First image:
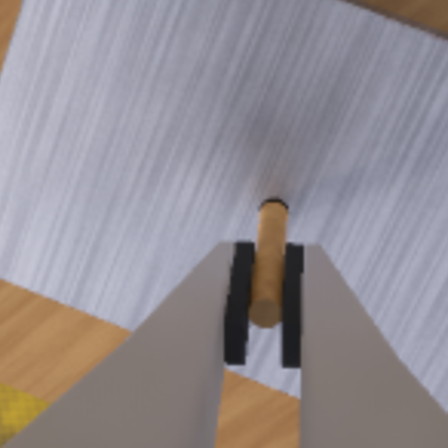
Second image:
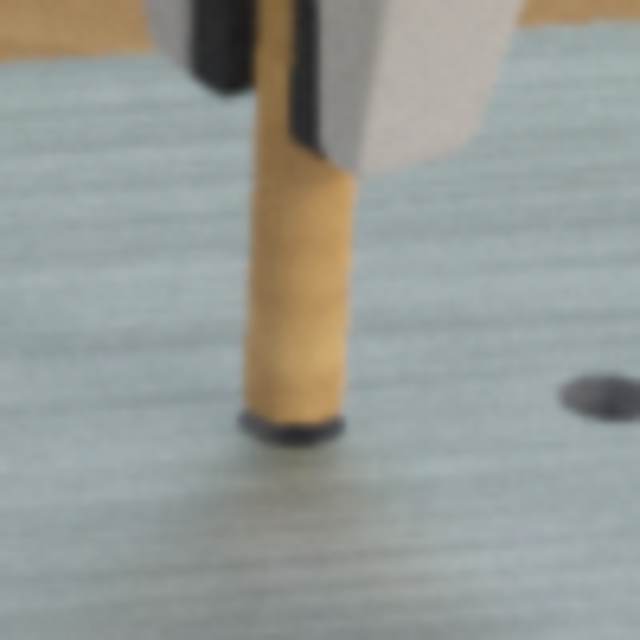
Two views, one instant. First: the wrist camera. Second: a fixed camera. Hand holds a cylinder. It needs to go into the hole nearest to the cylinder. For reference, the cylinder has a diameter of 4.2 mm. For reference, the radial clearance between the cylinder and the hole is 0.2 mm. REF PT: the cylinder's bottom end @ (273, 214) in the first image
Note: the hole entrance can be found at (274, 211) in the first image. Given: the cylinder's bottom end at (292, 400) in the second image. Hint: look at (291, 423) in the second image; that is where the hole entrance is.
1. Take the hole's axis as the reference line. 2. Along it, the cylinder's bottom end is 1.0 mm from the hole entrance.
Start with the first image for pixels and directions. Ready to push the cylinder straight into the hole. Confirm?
Yes. It's lined up and straight, so slide it straight in.
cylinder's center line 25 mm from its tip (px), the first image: (265, 308)
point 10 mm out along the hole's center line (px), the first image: (271, 244)
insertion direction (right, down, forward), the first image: [0.16, -0.28, 0.95]
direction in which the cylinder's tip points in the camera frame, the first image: [0.16, -0.28, 0.95]
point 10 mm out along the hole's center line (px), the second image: (302, 200)
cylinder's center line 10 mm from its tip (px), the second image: (303, 177)
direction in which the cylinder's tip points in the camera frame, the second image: [-0.05, 0.83, 0.55]
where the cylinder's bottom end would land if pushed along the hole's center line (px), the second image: (291, 422)
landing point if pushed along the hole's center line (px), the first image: (274, 211)
